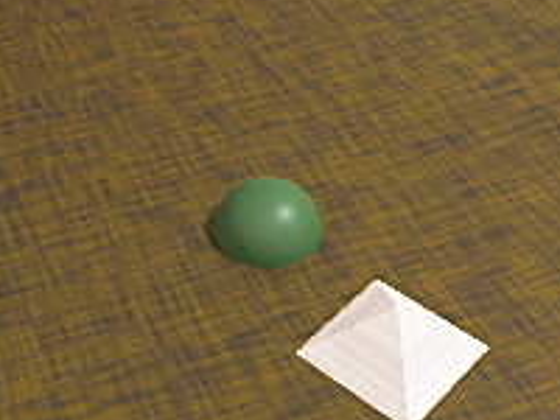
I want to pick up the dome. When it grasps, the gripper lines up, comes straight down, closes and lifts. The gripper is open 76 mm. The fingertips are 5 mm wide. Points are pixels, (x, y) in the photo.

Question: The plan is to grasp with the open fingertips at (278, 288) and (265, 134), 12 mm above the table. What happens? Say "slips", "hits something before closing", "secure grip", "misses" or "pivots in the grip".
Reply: slips
